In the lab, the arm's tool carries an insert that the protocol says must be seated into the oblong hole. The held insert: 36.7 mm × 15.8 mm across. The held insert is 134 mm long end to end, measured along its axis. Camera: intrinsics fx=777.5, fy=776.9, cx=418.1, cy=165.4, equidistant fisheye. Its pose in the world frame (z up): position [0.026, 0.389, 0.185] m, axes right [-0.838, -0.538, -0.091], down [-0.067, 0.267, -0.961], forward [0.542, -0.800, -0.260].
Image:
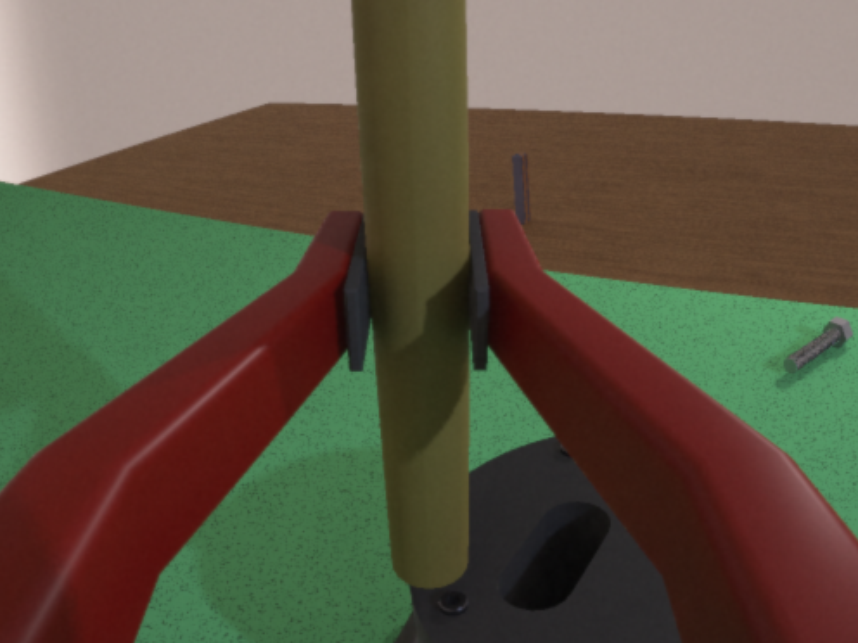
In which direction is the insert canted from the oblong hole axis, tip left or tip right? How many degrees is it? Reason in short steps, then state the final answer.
Tip at (430, 523)
50 mm back along its center line: (423, 337)
If it were straight, that would be at (407, 322)
The difference has a component of 17.0 px right
At about 5.44 px/mm, that's 17.0 / 5.44 = 3.1 mm
Its back end leans asin(3.1 / 50) = 4° that way, so its tip points left
Answer: 4° left
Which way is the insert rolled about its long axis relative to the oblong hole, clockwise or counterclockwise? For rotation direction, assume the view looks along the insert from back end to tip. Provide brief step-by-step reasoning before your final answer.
Across its tip, its midline runs from (393, 523) to (466, 522)
Matched to the oblong hole, that would run from (399, 510) to (461, 536)
So it's rolled about 31° counterclockwise
Answer: counterclockwise
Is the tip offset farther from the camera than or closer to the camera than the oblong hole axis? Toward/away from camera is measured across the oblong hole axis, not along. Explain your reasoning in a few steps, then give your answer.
Tip at (430, 523), oblong hole at (556, 552)
Gap along the axis ≈ 8.3 mm
Pushed straight in, it lands at (433, 550)
Its miss has a component of 10.6 px farther from the camera
Scale that way ≈ 3.03 px/mm
Offset = 10.6 / 3.03 = 3.5 mm
Answer: farther
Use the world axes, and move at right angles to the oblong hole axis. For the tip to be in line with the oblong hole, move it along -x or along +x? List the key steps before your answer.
Move right ≈ 27.1 mm, along [-0.86, -0.50, 0.00]
Move farther from the camera ≈ -3.5 mm, along [0.50, -0.86, 0.00]
x: 27.1 × -0.86 + -3.5 × 0.5 = -25.1 mm
Answer: -x
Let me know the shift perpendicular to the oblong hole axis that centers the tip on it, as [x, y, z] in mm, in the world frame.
[-25.1, -10.6, 0.0]
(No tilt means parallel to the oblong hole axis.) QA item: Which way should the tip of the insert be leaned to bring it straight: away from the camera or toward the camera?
The tip should be leaned 6° toward the camera.
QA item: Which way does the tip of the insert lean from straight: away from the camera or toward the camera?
The tip leans 6° away from the camera.
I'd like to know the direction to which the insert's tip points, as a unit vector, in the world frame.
[0.11, -0.07, -0.99]
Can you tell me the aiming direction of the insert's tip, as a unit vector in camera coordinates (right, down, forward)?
[0.03, 0.93, 0.37]
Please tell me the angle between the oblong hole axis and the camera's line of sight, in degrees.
46
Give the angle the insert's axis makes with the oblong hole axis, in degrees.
7
